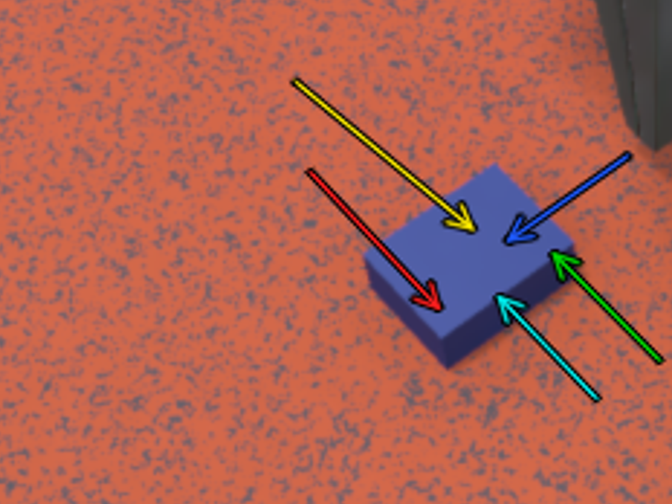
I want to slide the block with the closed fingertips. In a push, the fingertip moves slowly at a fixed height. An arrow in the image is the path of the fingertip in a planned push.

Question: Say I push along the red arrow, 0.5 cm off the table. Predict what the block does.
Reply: It slides, and turns counterclockwise by about 45° (seen from above).
